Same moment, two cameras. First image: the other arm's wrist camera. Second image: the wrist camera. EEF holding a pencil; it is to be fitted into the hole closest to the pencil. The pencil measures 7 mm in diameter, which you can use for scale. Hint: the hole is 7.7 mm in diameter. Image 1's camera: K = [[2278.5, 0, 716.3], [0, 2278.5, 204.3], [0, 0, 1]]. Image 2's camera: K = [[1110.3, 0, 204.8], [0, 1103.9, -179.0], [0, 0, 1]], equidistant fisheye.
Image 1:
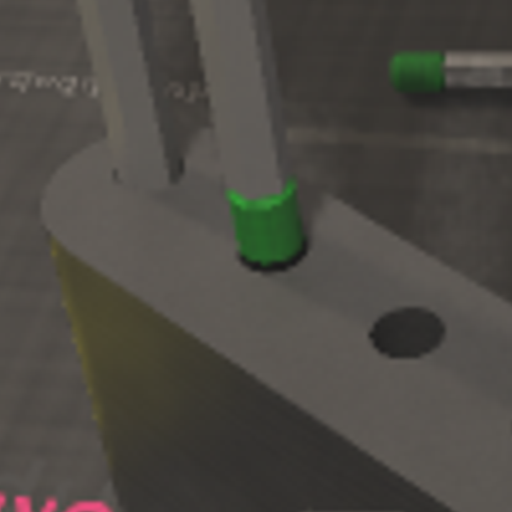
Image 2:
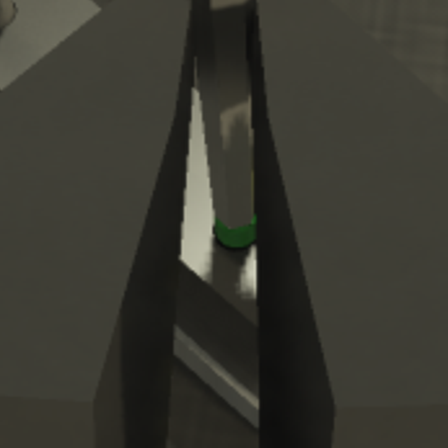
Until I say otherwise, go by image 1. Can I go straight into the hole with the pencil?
Yes. It's lined up and straight, so slide it straight in.
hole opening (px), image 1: (273, 248)
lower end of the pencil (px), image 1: (272, 247)
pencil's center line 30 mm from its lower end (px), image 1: (231, 18)
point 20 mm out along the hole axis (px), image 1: (246, 100)
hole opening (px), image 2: (236, 229)
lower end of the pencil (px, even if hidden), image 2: (236, 229)
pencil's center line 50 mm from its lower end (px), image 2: (227, 94)
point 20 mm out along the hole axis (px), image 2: (232, 184)
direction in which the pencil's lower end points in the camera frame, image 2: [0.05, 0.65, 0.76]
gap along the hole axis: 0.2 mm
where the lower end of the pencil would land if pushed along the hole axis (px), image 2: (236, 229)
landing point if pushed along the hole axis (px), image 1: (272, 248)
